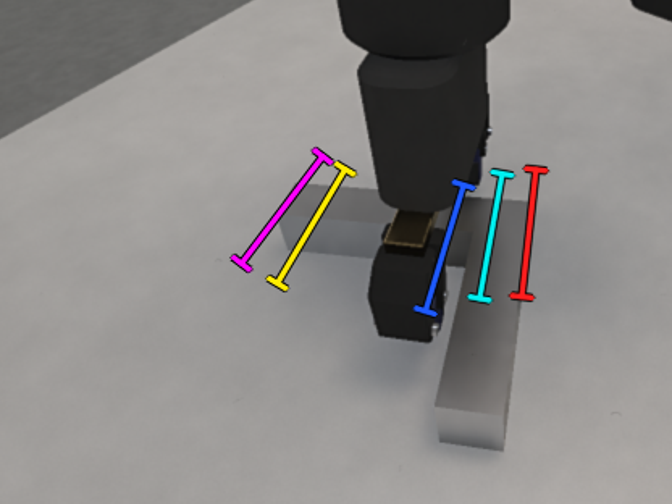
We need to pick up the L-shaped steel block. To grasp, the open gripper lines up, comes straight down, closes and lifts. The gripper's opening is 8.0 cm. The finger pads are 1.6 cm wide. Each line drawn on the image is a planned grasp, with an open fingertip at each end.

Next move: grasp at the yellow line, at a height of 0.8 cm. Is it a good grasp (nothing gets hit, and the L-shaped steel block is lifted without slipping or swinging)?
No
